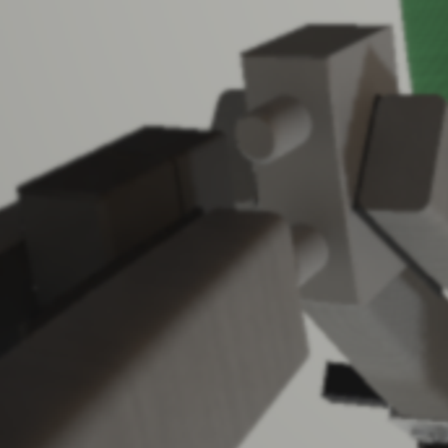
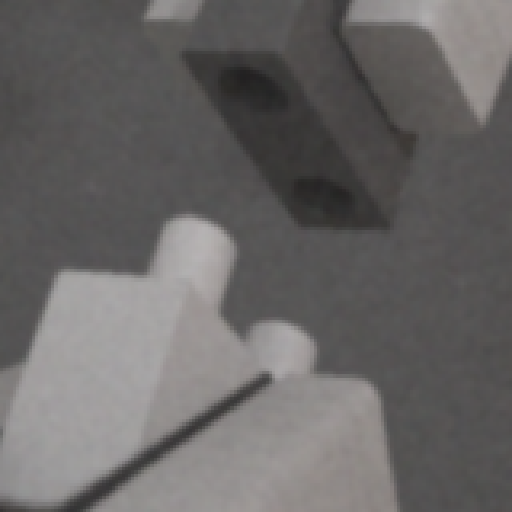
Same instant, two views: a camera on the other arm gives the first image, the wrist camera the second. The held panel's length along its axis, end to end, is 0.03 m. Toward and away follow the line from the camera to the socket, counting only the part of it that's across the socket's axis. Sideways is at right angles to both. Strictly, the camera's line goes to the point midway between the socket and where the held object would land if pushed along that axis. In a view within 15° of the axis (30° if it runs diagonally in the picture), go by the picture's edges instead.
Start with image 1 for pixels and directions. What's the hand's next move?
It's lined up and straight, so guide it straight in.

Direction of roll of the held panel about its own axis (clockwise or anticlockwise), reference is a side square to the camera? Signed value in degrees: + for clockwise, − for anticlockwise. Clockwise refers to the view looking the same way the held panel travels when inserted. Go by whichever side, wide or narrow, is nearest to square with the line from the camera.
-32
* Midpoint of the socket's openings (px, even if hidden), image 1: (201, 249)
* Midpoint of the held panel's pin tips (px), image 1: (264, 205)
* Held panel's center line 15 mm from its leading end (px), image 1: (317, 170)
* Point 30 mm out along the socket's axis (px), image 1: (315, 171)
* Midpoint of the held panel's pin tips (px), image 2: (244, 287)
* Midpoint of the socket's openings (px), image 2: (289, 147)
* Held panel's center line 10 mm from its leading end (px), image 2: (215, 385)
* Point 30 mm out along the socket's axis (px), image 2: (201, 430)
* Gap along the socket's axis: 15.5 mm
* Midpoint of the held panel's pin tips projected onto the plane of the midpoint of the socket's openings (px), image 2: (290, 147)
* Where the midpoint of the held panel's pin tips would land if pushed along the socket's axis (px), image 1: (201, 248)

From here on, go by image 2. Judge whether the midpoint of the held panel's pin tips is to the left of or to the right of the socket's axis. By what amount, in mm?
0.1 mm right
